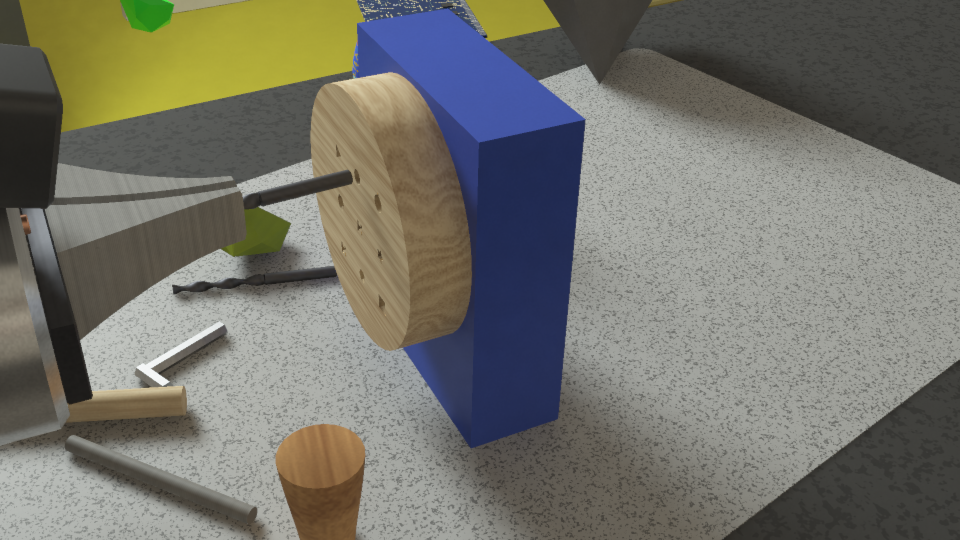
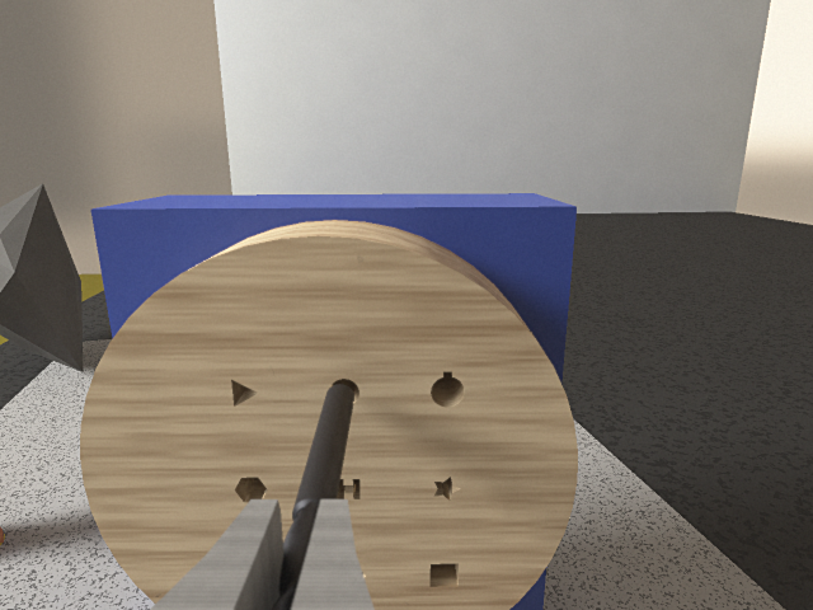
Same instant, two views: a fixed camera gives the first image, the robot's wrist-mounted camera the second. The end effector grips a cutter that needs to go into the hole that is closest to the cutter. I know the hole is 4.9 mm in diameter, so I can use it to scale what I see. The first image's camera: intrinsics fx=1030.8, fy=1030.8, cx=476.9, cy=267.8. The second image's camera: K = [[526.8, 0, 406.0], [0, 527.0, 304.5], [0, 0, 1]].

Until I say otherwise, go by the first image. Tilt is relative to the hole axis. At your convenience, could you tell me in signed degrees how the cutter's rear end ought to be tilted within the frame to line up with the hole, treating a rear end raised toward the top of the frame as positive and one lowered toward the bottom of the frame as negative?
+2°
